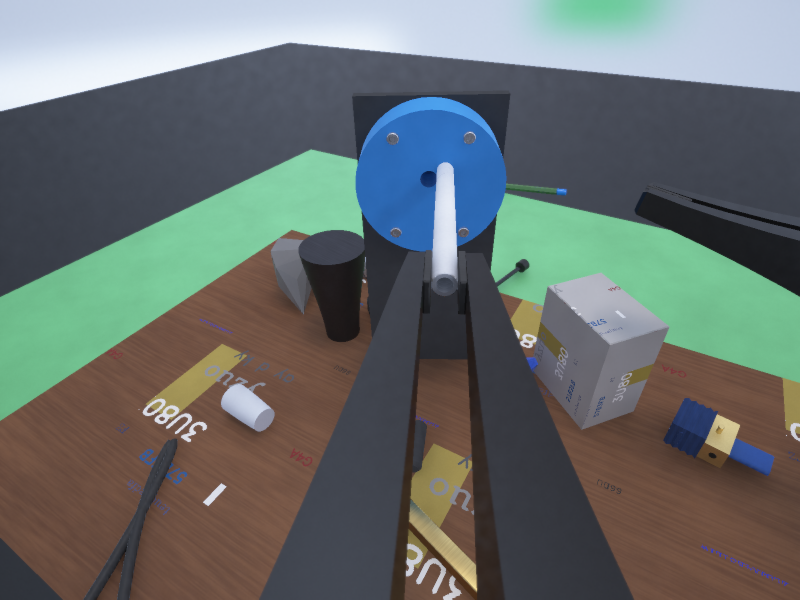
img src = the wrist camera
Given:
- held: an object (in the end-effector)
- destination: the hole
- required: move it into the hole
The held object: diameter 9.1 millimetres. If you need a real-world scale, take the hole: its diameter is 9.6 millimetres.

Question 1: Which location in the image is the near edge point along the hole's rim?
[428, 170]

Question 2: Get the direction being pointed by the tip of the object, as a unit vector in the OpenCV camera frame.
[0.08, -0.54, 0.84]

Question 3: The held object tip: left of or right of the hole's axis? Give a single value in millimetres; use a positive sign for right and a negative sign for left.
9.2

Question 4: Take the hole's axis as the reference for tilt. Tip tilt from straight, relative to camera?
5° away from the camera.

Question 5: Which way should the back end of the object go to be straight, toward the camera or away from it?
Away from the camera, by 5°.

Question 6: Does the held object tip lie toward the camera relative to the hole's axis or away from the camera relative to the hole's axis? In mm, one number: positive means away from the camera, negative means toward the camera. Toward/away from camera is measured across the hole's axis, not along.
-4.3

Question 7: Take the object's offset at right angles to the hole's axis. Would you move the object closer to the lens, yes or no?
No

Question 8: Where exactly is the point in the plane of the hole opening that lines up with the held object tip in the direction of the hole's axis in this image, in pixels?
[445, 170]

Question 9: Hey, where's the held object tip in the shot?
[445, 170]

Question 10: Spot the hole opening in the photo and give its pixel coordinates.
[428, 179]

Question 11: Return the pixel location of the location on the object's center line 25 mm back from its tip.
[445, 186]

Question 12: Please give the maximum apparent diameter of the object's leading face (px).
17

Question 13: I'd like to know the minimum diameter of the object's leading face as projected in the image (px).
16

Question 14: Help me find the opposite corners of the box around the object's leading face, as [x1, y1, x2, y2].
[436, 162, 453, 178]
